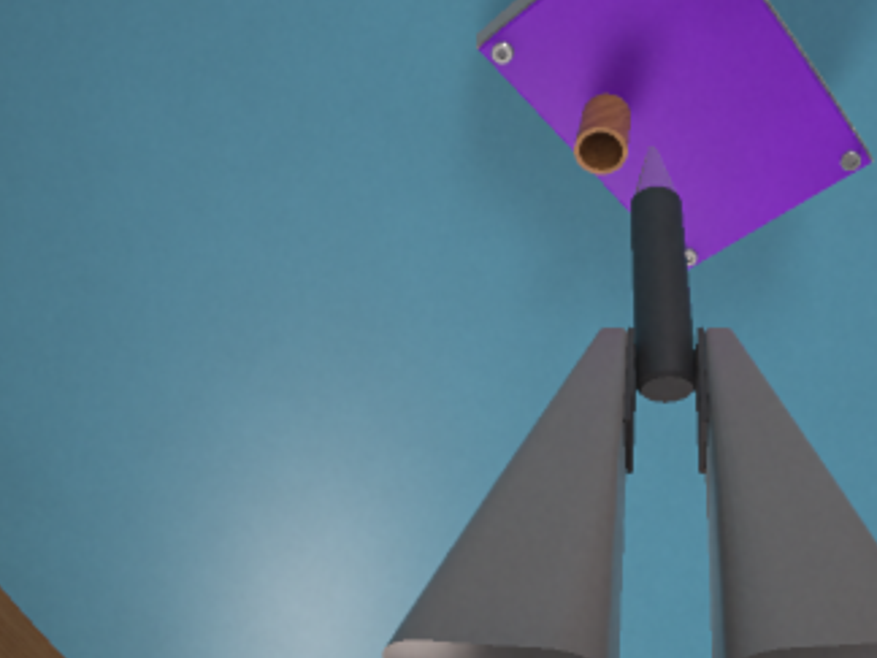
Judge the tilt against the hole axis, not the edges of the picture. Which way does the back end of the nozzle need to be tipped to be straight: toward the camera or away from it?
The back end needs to be tipped toward the camera.
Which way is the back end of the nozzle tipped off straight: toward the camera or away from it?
The back end is tipped away from the camera.
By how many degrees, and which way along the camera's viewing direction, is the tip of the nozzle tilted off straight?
15° toward the camera
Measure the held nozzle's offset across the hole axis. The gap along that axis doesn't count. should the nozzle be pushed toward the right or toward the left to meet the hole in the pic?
toward the left
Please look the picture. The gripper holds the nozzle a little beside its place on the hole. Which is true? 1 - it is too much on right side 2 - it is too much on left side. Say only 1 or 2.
1
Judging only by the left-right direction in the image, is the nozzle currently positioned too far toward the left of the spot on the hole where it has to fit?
No
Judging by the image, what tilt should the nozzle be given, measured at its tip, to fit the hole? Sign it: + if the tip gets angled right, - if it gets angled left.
5°
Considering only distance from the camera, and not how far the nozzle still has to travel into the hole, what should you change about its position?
Move it farther from the camera
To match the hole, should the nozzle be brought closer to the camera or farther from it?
Farther
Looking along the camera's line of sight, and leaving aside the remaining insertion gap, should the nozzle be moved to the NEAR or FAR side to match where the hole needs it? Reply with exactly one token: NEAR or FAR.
FAR
